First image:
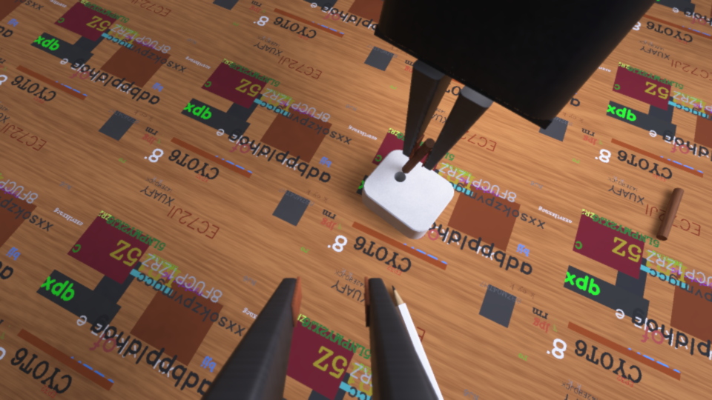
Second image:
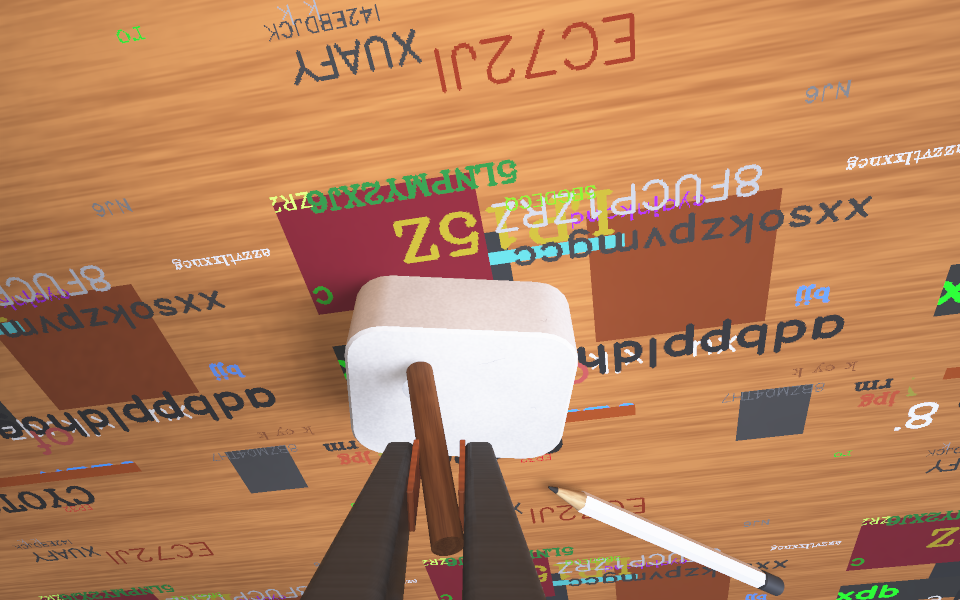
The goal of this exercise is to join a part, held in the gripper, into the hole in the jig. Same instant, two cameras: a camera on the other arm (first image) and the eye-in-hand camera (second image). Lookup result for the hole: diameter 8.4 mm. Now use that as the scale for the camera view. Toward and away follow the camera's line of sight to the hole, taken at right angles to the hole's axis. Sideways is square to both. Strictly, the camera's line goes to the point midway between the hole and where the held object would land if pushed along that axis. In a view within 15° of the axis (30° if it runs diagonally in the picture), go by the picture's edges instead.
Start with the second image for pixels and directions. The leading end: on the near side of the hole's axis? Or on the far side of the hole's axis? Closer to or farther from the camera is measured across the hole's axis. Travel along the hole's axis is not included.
near side
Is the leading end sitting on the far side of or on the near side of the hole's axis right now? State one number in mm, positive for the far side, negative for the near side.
-7.0
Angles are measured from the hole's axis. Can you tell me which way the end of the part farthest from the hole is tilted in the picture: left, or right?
Right
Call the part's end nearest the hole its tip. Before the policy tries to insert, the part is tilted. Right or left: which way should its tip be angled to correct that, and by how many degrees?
Right, 10 degrees
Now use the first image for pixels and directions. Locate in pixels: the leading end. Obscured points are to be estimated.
[406, 169]
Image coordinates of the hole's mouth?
[400, 176]
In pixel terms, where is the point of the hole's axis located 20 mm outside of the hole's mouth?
[404, 163]
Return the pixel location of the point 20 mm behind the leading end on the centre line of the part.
[415, 159]
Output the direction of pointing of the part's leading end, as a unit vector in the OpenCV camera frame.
[-0.17, 0.27, 0.95]
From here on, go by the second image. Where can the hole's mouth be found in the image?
[419, 389]
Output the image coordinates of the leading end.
[419, 371]
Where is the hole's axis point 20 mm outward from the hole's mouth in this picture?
[413, 456]
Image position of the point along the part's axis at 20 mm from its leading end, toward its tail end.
[430, 437]
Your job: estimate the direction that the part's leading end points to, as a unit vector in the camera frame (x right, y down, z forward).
[-0.18, -0.61, 0.77]
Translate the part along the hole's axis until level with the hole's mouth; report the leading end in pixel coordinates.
[419, 368]
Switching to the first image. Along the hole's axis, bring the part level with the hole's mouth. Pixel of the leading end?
[405, 170]
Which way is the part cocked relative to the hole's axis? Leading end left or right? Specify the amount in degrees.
10° left
